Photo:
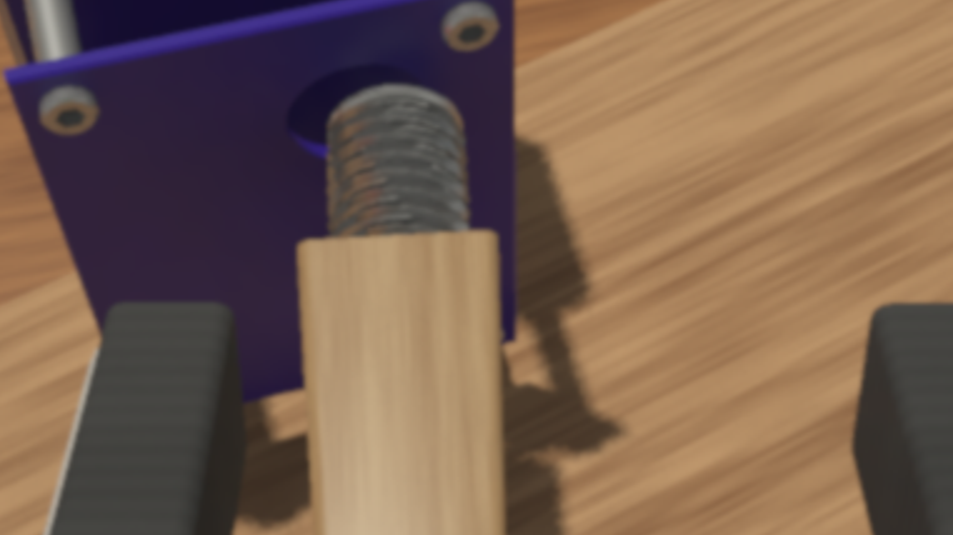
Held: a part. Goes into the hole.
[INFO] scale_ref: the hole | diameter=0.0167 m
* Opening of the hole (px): (357, 112)
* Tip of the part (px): (395, 125)
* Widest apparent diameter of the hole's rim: 145 px
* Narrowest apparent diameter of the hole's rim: 89 px
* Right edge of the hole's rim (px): (426, 93)
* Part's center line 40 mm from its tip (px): (408, 432)
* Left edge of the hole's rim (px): (287, 132)
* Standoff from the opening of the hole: 3 mm
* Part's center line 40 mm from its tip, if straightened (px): (480, 420)
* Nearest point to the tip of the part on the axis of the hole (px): (362, 131)
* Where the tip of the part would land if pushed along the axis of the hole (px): (390, 107)
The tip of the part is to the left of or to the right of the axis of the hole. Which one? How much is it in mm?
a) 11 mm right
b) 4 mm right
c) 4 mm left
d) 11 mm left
b
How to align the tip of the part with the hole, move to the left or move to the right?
Left
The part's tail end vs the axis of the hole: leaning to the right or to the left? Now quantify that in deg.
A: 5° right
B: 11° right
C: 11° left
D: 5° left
C
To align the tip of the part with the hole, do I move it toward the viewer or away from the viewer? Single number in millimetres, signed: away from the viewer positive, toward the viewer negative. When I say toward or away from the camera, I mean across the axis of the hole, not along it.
-1
